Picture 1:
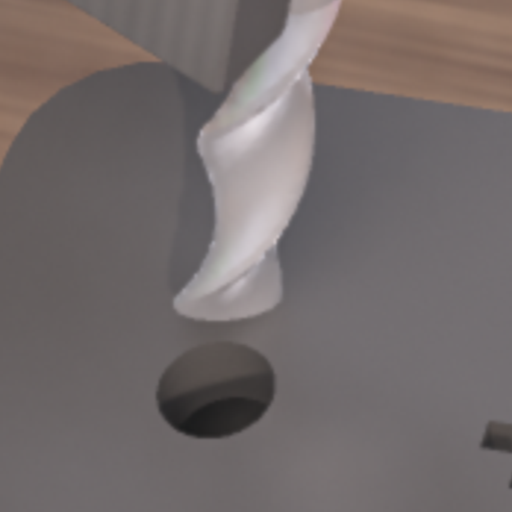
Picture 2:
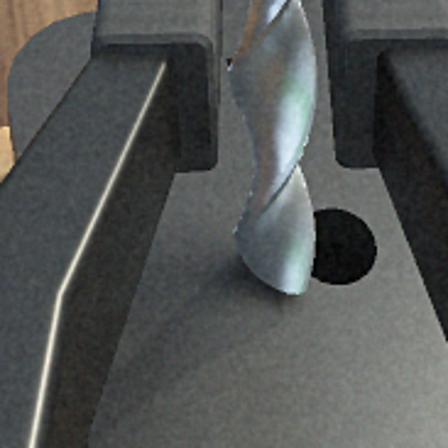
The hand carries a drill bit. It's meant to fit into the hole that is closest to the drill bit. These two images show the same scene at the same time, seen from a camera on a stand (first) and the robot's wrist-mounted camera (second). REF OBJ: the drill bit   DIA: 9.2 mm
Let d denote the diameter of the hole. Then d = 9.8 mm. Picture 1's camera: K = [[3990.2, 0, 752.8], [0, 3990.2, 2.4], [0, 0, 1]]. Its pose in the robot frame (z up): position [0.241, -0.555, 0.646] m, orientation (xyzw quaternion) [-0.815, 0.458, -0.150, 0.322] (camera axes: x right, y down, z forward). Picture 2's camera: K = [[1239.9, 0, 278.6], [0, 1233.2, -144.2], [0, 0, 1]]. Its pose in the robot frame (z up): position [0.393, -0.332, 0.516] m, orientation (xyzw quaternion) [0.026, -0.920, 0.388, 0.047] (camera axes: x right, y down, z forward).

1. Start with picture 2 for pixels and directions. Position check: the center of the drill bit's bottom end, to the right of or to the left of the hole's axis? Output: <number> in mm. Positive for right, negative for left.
-6.1

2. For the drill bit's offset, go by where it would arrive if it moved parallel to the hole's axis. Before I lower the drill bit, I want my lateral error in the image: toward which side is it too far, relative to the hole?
The left.

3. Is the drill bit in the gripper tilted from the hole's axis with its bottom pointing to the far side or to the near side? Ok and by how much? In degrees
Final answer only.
Near side, 11 degrees

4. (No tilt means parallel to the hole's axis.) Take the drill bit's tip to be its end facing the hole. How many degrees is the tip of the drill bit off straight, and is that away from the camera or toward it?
11°, toward the camera

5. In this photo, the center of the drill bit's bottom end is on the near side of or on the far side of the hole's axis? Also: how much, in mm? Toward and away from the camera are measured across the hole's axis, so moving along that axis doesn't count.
Near side, 5.6 mm

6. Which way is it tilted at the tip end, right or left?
right

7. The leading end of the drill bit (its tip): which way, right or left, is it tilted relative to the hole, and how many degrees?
Right, 9°
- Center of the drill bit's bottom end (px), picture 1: (227, 299)
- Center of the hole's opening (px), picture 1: (216, 389)
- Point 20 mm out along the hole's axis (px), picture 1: (177, 238)
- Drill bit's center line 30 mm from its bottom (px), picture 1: (267, 75)
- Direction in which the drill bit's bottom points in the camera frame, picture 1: [-0.20, 0.63, 0.75]
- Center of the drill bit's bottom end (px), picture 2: (274, 269)
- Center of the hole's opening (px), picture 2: (335, 245)
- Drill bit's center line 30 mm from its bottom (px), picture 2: (272, 68)
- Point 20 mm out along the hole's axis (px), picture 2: (361, 153)
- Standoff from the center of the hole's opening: 1.2 mm
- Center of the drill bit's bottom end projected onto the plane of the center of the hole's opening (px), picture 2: (273, 274)
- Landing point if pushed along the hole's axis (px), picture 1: (230, 308)

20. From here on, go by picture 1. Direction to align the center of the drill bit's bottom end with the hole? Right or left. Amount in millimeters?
Left, 2.7 mm

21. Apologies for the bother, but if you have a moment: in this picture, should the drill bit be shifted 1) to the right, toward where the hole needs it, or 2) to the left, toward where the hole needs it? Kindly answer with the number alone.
2

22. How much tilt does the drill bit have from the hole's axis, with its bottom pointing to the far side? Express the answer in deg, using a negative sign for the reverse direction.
5

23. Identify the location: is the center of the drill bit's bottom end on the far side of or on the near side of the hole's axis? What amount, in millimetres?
Far side, 7.9 mm

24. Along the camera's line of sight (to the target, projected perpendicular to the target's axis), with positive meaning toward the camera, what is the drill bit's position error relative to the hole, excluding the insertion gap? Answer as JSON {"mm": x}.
{"mm": -7.9}
